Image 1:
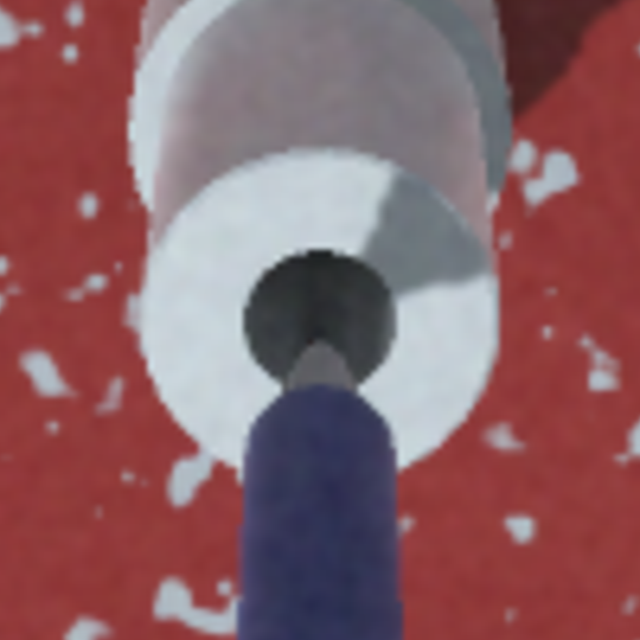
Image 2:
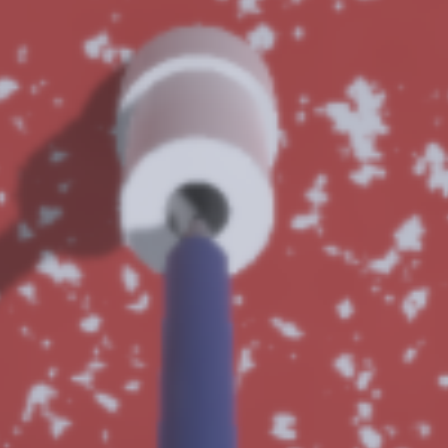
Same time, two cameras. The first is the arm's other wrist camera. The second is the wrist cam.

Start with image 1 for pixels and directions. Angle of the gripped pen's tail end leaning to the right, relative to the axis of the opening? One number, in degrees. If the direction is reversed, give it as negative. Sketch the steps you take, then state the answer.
Leading end at [320, 334]
30 mm back along its center line: [320, 537]
If it were straight, that would be at [320, 537]
The difference has a component of 0.0 px to the left
At about 19.42 px/mm, that's 0.0 / 19.42 = 0.0 mm
Its tail end leans asin(0.0 / 30) = 0° that way
=> 0
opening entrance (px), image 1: [320, 322]
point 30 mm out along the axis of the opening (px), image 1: [320, 522]
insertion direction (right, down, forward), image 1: [0.00, -0.36, 0.93]
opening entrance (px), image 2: [196, 211]
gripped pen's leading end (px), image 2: [197, 216]
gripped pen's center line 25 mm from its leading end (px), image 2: [197, 284]
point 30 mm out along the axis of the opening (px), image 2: [196, 293]
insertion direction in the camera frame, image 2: [0.00, -0.36, 0.93]
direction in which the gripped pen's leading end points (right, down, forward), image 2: [0.00, -0.36, 0.93]
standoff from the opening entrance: 1.9 mm
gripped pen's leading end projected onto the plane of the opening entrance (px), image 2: [197, 212]
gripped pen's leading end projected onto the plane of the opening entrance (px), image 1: [320, 322]

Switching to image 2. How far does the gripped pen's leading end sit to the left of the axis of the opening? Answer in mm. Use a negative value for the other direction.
0.0
